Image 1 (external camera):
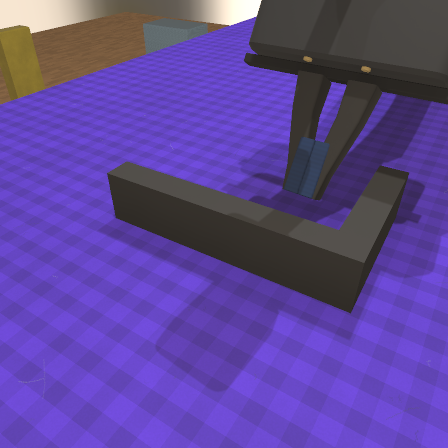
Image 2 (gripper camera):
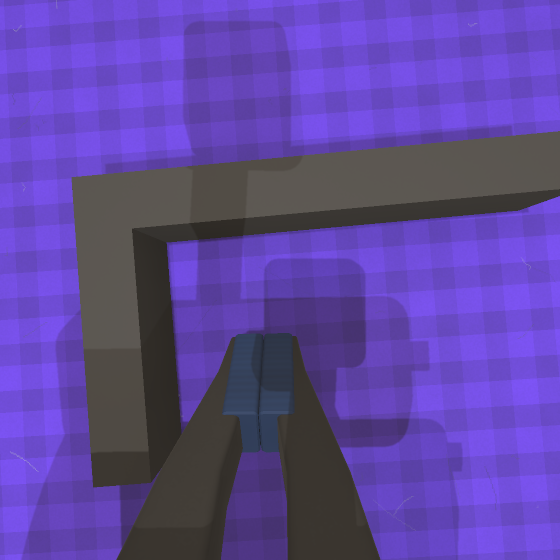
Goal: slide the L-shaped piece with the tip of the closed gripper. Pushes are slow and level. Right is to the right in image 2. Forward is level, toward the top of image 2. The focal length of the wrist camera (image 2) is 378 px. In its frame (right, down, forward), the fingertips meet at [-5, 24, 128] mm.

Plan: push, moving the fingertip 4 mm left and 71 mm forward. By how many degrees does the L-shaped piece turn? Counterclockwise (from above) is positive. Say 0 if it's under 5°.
0

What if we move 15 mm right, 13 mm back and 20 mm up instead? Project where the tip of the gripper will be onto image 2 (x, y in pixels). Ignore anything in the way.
[313, 408]
